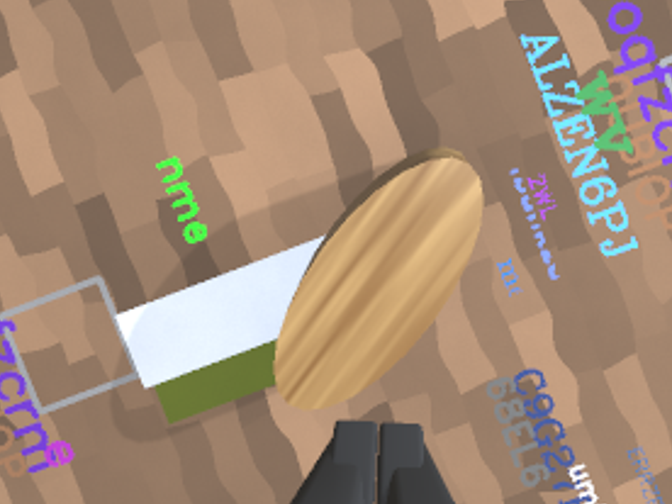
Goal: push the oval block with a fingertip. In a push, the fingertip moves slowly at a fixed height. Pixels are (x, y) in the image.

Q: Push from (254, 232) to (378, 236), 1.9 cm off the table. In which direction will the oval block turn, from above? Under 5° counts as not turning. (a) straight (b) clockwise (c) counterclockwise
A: b
